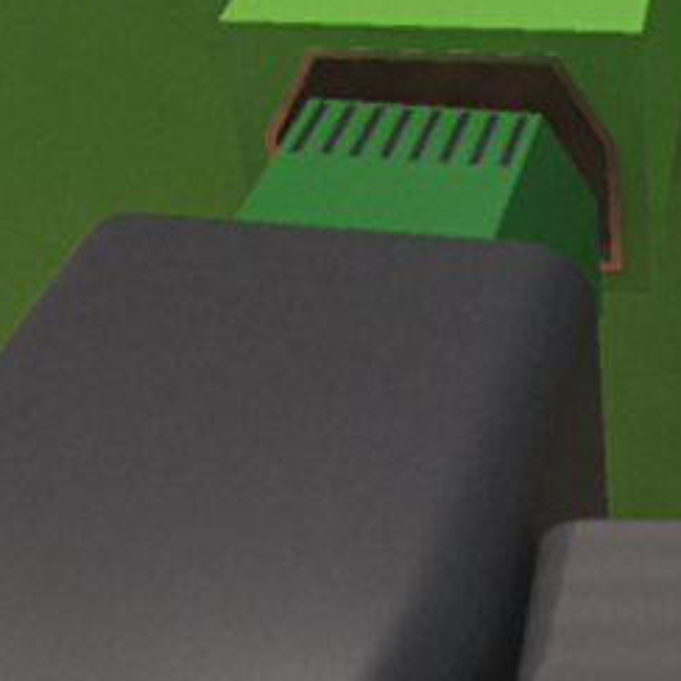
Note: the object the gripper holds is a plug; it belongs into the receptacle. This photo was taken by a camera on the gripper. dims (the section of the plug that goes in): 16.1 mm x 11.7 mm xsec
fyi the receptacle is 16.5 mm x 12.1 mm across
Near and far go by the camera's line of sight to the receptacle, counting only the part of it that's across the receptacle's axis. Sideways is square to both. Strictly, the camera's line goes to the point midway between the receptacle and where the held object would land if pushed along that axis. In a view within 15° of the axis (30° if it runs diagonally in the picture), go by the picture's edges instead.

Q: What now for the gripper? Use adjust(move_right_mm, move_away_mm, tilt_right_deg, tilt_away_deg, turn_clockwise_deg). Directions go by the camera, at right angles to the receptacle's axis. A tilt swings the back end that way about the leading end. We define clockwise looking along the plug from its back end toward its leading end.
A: adjust(-0.4, -1.1, 3, -1, 0)
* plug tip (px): (436, 202)
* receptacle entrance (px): (442, 161)
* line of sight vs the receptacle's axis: 42 degrees
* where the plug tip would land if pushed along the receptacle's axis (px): (444, 180)
